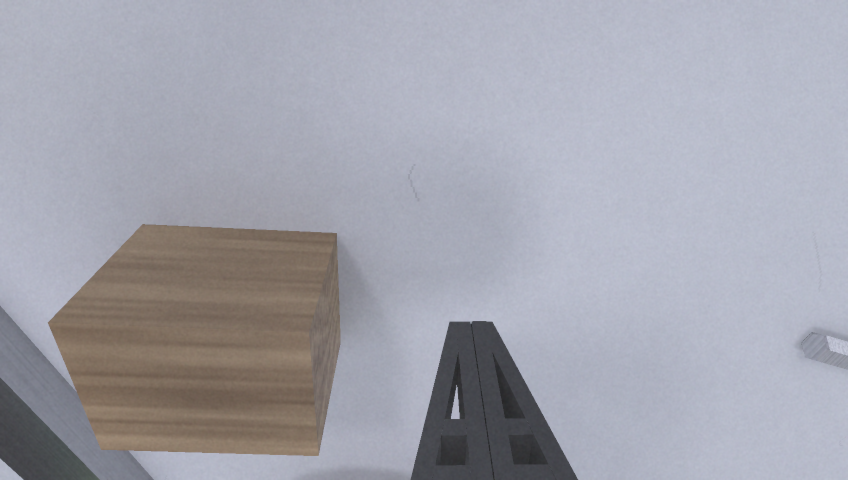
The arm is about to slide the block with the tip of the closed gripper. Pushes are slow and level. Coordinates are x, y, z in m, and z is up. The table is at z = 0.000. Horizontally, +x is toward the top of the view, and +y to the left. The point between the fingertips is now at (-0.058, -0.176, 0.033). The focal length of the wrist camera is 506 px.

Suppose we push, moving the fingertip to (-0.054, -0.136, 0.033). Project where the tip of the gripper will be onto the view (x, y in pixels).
(273, 321)

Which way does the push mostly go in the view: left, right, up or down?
left

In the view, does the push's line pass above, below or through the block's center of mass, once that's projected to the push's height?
Above it

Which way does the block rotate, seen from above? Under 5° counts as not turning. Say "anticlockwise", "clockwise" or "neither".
anticlockwise

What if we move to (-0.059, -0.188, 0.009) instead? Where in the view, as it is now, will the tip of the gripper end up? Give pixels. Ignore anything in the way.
(507, 271)

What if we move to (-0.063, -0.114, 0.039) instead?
(164, 374)
